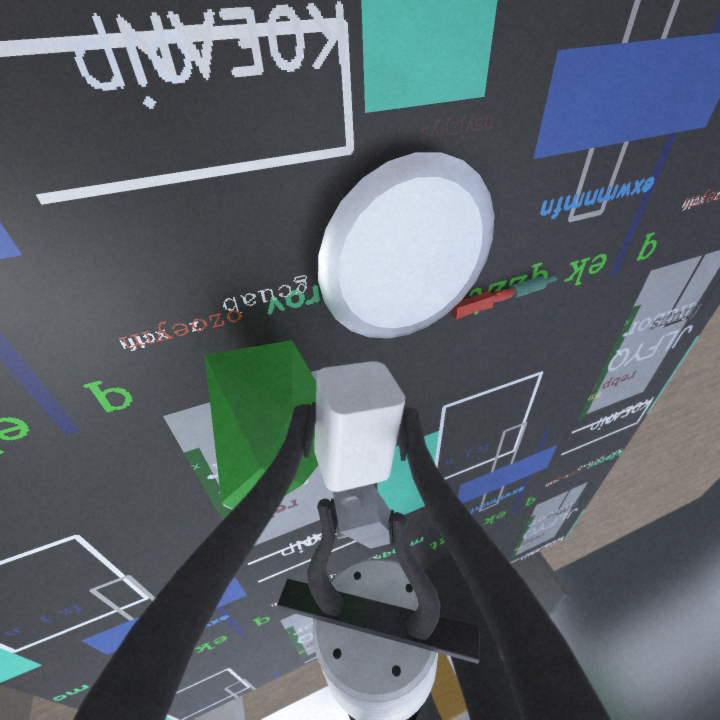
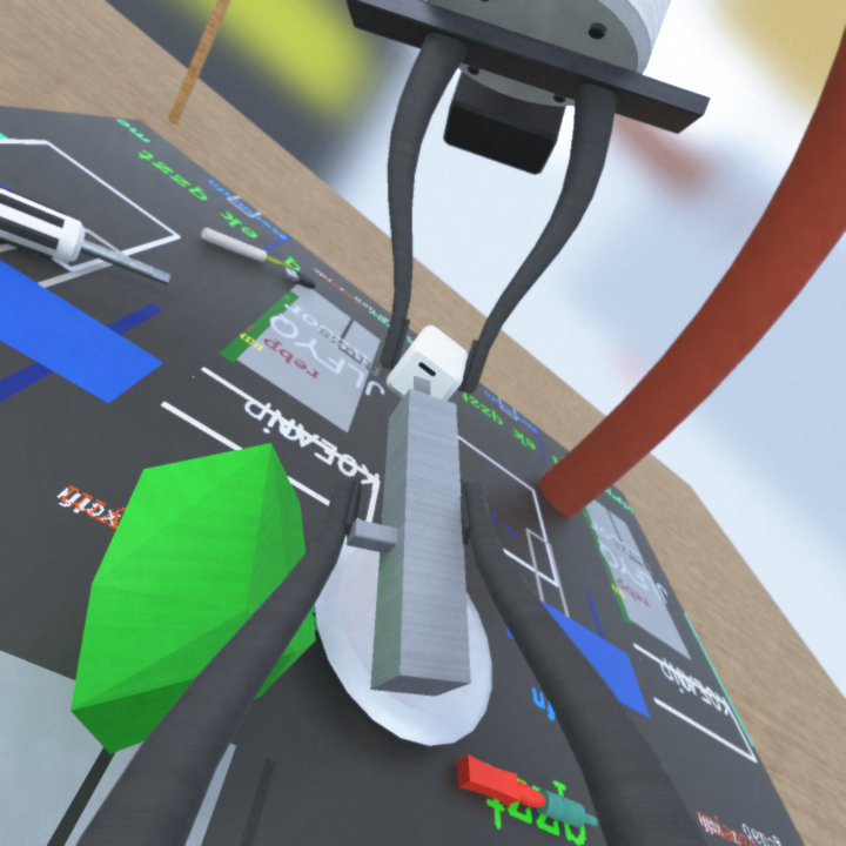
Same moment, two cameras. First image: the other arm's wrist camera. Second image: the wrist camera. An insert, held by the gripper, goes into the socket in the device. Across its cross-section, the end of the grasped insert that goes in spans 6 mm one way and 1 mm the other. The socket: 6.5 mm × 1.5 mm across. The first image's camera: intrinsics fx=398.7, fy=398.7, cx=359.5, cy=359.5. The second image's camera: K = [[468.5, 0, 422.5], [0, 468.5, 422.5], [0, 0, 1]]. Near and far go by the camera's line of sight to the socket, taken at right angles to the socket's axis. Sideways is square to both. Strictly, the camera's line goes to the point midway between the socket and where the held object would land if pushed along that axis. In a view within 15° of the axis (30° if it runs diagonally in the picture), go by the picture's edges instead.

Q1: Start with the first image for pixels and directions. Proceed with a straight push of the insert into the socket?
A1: Not yet. Tilt the insert's back end 12.9° left and 26.3° closer to the camera, pivoting on its tip. Twist it 8.0° clockwise, as seen from its back end. Then push it straight in.
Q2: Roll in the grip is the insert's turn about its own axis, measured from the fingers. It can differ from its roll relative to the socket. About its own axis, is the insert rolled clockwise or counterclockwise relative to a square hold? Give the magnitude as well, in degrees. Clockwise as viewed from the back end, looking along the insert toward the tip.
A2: 24.1° clockwise
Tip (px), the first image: (348, 499)
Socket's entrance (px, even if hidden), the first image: (350, 477)
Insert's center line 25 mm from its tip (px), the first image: (360, 510)
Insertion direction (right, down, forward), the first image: [0.09, -0.81, -0.58]
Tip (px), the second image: (422, 379)
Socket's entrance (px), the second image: (427, 369)
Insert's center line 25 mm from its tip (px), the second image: (421, 441)
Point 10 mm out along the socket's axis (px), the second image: (422, 377)
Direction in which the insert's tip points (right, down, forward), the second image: [0.01, -0.77, 0.64]
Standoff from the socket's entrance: 11.5 mm
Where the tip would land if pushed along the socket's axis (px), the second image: (427, 369)
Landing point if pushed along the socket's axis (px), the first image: (350, 477)
